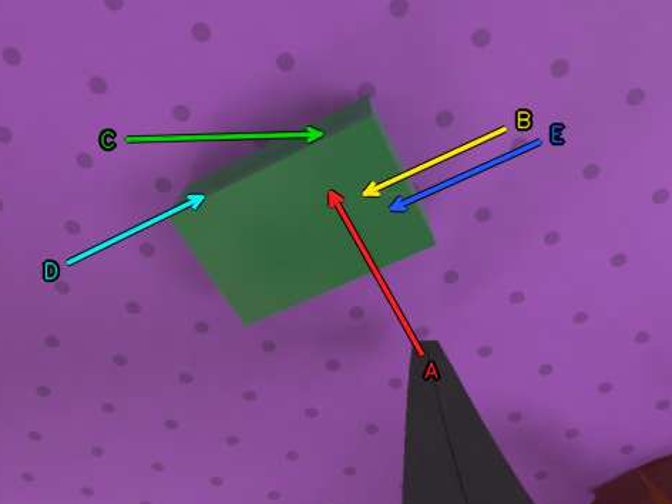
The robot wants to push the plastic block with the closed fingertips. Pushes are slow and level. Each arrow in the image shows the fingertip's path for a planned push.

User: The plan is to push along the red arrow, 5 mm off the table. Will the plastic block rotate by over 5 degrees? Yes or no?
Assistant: Yes
